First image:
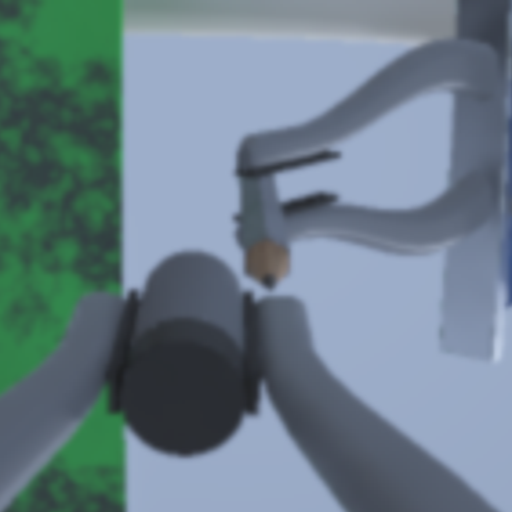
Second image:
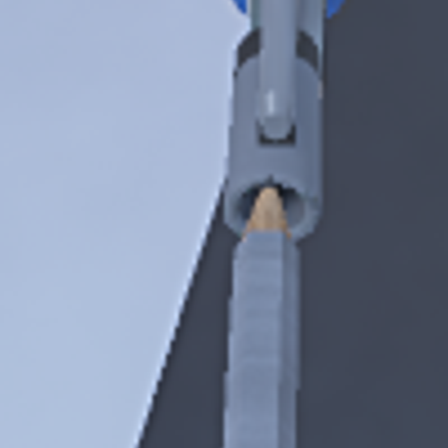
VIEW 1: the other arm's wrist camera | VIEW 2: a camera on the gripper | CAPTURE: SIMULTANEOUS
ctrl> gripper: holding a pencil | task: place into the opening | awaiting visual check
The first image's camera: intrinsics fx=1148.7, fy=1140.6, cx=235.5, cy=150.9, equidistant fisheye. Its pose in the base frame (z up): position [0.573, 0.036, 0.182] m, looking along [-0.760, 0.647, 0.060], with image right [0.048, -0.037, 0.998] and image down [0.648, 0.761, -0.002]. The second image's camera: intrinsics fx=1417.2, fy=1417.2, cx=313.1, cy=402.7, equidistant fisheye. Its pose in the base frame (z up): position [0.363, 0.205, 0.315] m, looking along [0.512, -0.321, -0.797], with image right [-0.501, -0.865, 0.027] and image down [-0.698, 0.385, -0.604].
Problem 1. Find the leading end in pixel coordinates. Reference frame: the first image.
(270, 288)
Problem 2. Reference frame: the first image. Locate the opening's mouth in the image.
(192, 297)
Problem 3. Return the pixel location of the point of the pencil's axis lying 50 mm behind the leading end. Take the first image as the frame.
(259, 204)
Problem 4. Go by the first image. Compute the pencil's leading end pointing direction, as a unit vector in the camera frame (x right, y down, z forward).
[0.01, 0.17, -0.98]
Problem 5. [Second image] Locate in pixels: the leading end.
(269, 177)
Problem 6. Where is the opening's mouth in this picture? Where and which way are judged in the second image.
(271, 212)
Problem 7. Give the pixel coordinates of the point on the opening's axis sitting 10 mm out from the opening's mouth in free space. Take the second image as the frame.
(269, 266)
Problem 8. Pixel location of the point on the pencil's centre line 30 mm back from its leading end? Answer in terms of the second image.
(262, 361)
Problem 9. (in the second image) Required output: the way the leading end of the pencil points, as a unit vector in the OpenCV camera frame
[0.00, -0.76, 0.64]
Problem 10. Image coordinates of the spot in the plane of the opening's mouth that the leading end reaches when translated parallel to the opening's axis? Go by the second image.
(270, 153)
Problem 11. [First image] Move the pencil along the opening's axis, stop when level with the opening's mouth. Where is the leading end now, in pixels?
(271, 299)
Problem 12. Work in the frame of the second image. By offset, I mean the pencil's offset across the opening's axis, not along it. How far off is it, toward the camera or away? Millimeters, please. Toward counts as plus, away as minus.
+9.9 mm
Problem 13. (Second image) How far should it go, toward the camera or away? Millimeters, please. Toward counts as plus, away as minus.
-9.9 mm
